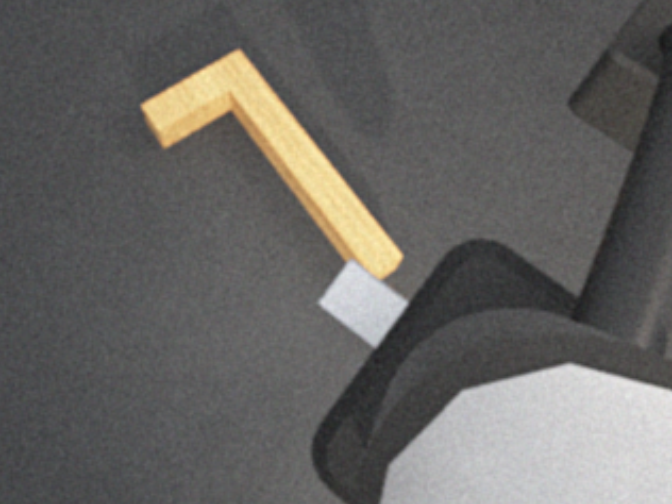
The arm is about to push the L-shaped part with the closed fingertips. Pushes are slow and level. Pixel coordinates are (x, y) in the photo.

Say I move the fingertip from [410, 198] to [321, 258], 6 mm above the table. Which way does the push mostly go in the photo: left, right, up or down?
left

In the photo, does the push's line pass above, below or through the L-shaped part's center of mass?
Below it

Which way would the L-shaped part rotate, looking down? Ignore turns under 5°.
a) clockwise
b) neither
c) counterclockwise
a
